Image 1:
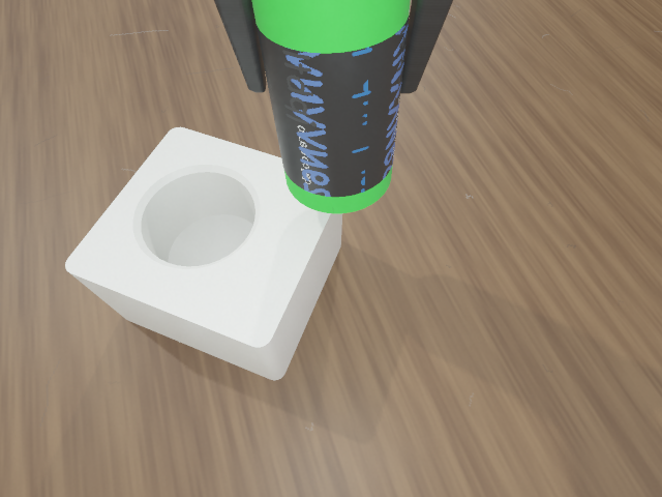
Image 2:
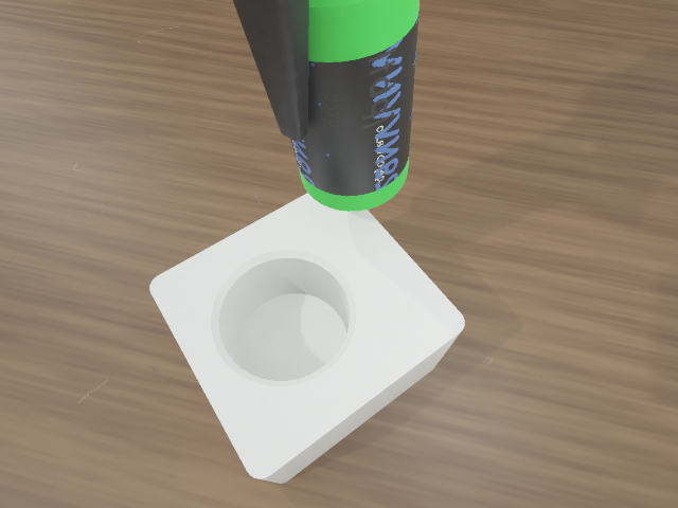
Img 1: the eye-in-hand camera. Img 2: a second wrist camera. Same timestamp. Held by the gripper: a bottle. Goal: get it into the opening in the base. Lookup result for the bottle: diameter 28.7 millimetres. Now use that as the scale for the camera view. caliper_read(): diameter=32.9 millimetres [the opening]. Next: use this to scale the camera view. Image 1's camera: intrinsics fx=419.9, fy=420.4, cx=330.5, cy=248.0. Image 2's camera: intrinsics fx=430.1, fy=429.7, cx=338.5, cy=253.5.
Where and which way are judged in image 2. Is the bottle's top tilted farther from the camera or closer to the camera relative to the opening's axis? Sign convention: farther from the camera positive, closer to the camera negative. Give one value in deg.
1

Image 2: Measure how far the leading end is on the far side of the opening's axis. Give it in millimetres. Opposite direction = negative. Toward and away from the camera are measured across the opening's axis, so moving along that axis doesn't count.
35.3
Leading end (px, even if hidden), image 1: (338,177)
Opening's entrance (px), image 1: (197,212)
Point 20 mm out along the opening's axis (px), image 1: (175,167)
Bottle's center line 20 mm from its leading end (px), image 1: (336,117)
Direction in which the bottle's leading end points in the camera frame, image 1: [0.04, 0.56, 0.83]
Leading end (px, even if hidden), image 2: (354,172)
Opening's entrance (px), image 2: (283,312)
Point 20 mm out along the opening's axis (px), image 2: (273,276)
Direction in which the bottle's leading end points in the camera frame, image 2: [0.09, 0.49, 0.86]
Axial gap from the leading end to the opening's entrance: 9.6 mm
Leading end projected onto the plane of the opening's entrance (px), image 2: (353,194)
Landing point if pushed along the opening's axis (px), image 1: (337,198)
